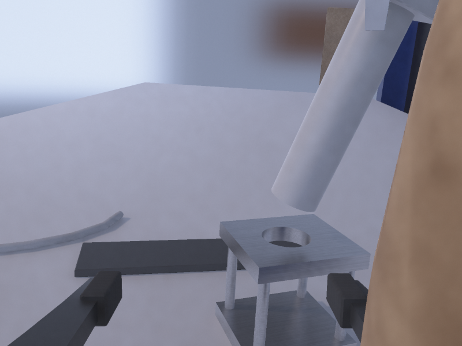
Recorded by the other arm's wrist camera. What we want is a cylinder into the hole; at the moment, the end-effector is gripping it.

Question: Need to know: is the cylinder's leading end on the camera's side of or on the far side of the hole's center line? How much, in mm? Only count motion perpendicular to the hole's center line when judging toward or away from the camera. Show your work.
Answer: Tip at (293, 199), hole at (286, 236)
Gap along the axis ≈ 16.2 mm
Pushed straight in, it lands at (290, 231)
Its miss has a component of 5.5 px away from the camera
Scale that way ≈ 0.84 px/mm
Offset = 5.5 / 0.84 = 6.5 mm
Answer: 6.5 mm to the far side
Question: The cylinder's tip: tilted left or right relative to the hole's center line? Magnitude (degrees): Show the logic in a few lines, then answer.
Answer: Tip at (293, 199)
50 mm back along its center line: (342, 99)
If it were straight, that would be at (304, 89)
The difference has a component of 38.6 px right
At about 2.37 px/mm, that's 38.6 / 2.37 = 16.3 mm
Its top leans asin(16.3 / 50) = 19° that way, so its tip points left
Answer: 19° left
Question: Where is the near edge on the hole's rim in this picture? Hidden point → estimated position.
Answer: (285, 246)
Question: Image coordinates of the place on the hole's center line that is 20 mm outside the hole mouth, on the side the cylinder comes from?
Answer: (290, 195)
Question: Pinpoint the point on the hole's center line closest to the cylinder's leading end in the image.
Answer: (289, 203)
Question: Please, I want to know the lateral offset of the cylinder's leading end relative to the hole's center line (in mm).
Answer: 6.7
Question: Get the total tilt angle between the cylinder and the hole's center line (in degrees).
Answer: 19
